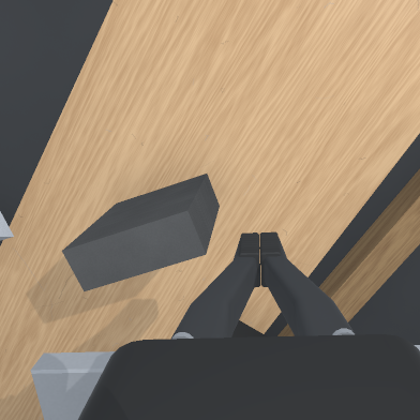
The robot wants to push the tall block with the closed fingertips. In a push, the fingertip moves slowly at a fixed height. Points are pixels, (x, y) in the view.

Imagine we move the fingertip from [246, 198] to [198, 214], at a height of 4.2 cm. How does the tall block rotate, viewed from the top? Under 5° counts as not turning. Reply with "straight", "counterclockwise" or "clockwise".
straight
